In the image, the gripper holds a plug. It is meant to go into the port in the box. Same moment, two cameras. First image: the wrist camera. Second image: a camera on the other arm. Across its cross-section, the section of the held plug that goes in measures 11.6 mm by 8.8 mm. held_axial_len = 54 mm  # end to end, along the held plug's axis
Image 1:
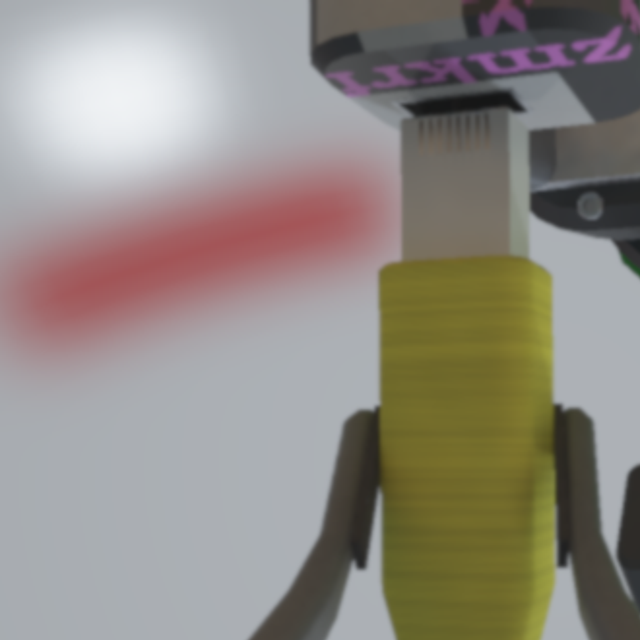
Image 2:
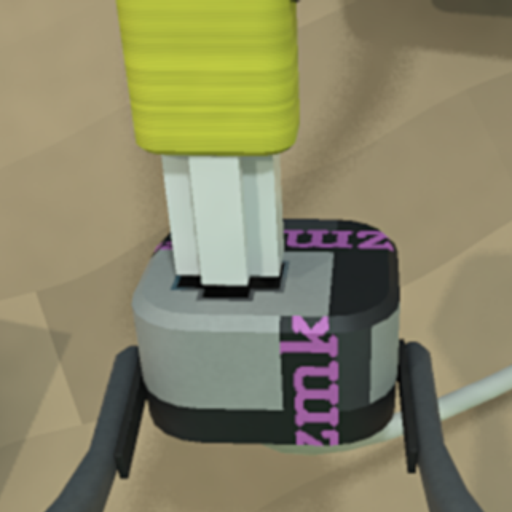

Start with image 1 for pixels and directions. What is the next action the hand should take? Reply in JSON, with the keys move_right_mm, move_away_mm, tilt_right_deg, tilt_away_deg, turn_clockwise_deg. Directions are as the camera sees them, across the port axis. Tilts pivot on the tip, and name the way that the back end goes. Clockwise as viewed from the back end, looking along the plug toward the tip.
{"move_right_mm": -0.1, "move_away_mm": 0.0, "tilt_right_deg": 0, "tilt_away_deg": 0, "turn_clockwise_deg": 0}
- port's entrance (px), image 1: (464, 107)
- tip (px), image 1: (465, 122)
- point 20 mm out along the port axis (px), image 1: (466, 302)
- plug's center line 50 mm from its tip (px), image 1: (470, 606)
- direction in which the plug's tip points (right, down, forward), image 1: [-0.01, -1.00, -0.01]
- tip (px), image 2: (231, 263)
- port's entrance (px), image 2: (231, 275)
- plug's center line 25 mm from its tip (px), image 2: (212, 37)
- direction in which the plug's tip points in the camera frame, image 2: [0.00, 0.83, 0.56]
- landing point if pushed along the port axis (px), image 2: (232, 275)
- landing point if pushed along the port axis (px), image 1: (465, 107)
